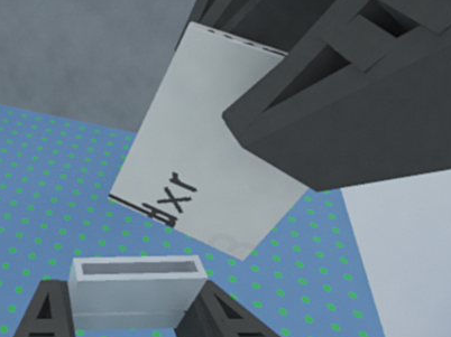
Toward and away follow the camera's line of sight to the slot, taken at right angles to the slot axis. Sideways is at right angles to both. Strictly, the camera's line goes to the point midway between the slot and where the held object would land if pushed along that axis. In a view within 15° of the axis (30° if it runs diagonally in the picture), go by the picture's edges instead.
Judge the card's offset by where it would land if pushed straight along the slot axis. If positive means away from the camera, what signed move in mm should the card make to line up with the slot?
+3.7 mm
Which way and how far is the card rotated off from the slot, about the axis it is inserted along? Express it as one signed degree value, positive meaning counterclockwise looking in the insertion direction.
-30°
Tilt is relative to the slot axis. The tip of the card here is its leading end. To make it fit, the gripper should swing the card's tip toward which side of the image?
Right
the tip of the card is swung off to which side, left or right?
left
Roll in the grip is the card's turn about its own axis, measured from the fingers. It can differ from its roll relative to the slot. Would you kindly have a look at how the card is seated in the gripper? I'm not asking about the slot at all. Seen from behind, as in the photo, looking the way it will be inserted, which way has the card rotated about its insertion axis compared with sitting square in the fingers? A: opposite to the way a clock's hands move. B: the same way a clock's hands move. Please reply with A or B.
B
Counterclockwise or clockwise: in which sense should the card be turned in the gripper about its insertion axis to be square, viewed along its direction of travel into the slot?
Counterclockwise
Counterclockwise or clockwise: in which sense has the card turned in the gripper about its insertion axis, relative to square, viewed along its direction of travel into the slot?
Clockwise
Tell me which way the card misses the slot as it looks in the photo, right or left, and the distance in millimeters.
Right, 2.5 millimeters
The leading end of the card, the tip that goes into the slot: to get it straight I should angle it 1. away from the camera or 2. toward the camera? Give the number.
1
